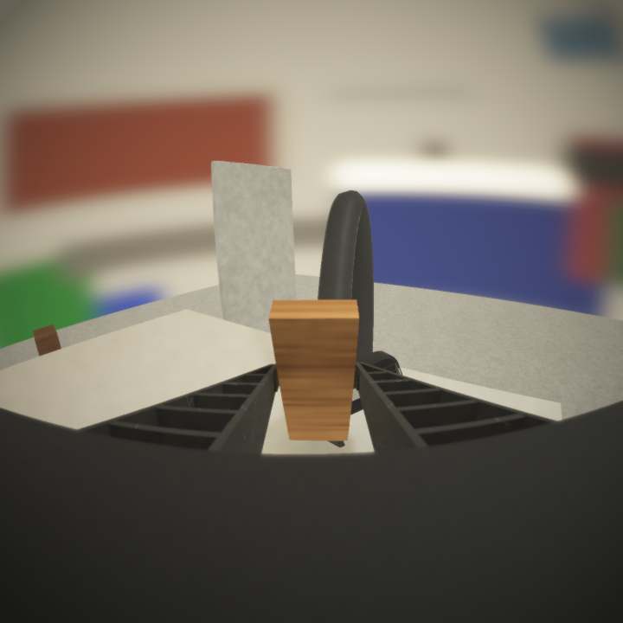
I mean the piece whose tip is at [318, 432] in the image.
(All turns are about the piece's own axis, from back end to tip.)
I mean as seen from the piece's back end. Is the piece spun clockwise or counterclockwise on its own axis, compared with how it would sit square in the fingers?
Clockwise
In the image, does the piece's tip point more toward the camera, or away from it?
Away
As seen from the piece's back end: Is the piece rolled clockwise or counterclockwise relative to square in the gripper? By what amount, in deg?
2° clockwise
